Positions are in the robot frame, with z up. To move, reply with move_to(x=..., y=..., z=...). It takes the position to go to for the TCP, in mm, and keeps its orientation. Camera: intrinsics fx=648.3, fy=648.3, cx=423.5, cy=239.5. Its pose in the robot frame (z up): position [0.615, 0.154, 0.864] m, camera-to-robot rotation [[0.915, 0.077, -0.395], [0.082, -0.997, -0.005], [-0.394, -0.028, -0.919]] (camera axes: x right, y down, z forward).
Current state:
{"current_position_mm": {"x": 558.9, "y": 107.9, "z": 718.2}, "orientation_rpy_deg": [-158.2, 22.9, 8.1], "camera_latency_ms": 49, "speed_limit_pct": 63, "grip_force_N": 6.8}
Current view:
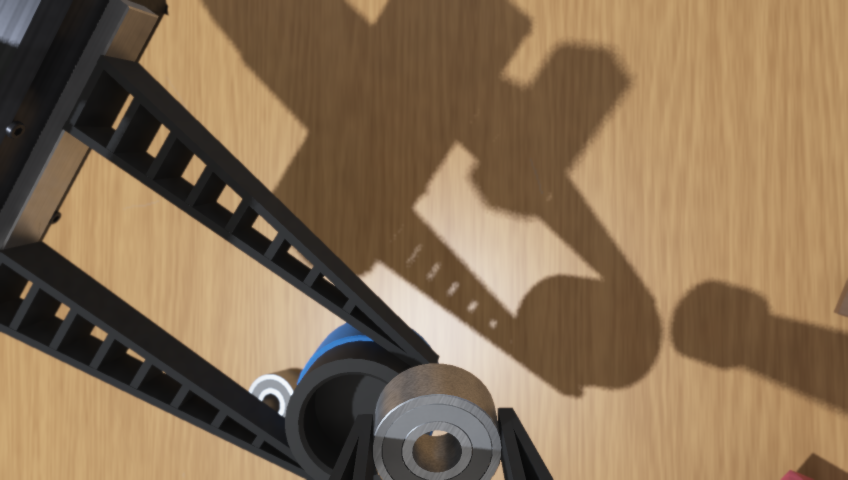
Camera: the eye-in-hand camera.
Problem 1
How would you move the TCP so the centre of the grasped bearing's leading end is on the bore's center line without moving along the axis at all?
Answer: move_to(x=537.4, y=95.6, z=723.3)

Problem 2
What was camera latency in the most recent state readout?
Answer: 49 ms
